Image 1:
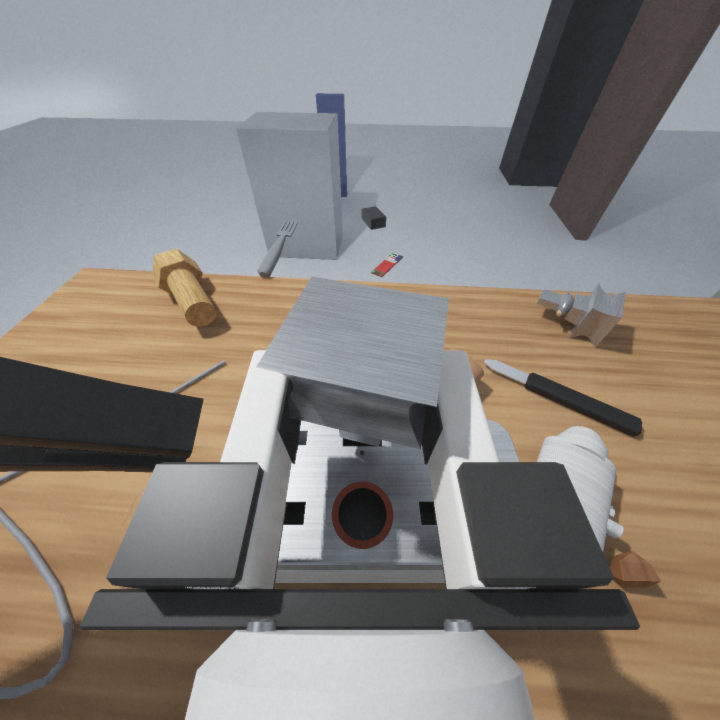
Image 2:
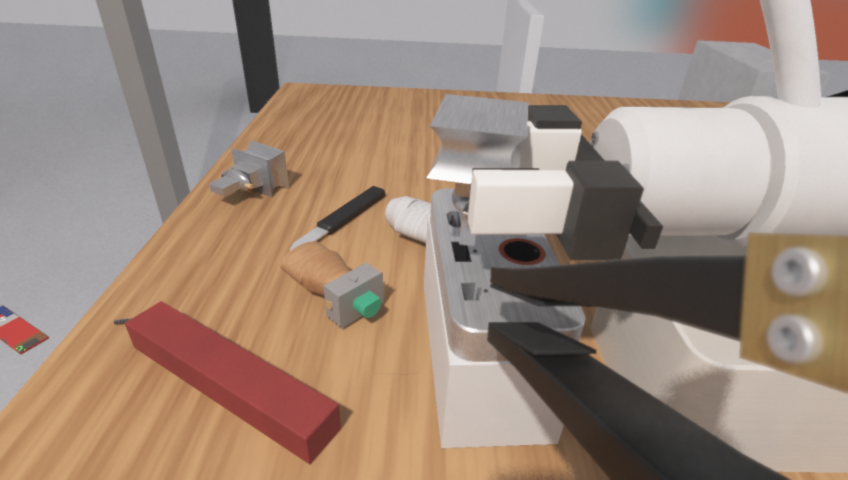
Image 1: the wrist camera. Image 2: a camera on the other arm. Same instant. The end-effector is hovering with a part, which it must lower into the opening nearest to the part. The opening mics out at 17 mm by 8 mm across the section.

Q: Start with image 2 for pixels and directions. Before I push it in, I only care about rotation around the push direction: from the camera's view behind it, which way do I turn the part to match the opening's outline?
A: Counterclockwise

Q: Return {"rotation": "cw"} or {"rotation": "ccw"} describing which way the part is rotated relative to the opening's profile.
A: {"rotation": "cw"}

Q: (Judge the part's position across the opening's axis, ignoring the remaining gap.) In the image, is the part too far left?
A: No

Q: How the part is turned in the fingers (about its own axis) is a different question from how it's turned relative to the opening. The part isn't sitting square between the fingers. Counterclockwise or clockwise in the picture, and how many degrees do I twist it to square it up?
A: Counterclockwise, 14.6°
